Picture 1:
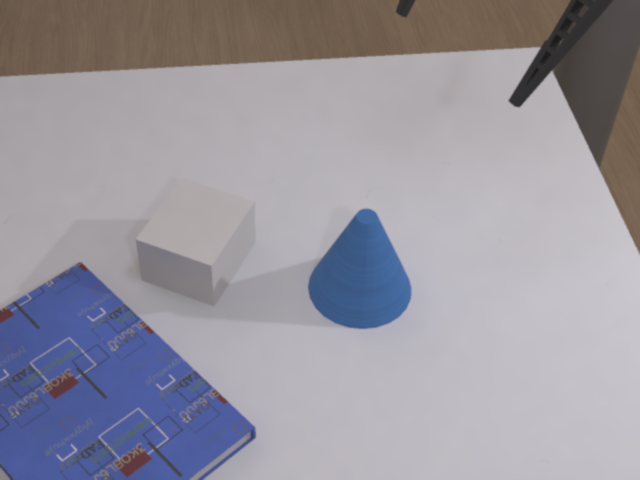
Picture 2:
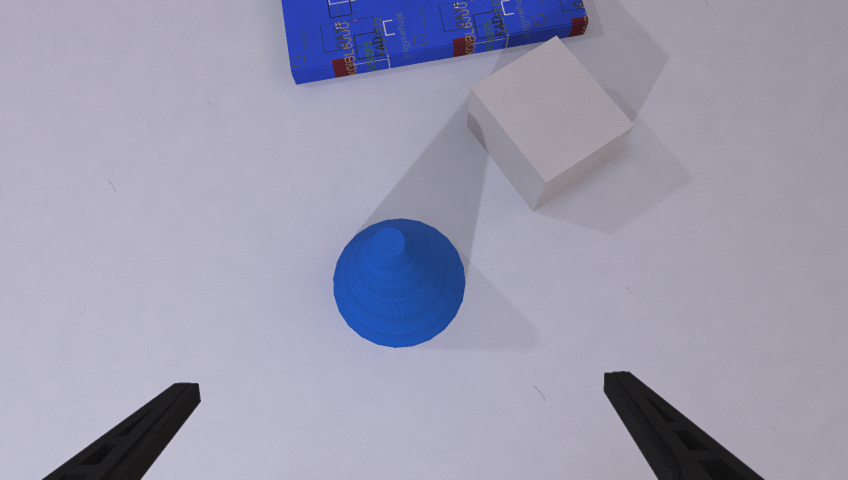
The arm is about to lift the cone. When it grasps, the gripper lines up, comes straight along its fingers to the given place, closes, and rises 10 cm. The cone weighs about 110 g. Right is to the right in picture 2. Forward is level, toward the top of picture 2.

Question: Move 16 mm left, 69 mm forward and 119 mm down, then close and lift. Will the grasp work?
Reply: Yes
